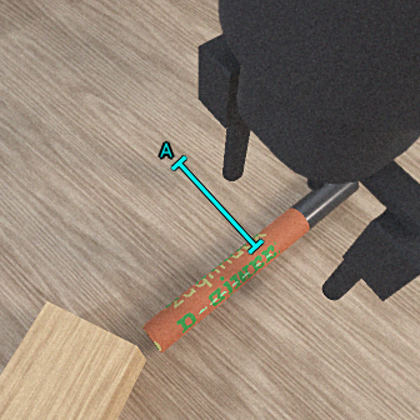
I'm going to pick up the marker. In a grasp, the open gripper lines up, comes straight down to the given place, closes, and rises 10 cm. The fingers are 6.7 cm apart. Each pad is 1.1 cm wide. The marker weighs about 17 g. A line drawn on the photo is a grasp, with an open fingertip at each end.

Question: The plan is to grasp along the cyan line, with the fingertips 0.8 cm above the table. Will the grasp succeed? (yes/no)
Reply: no
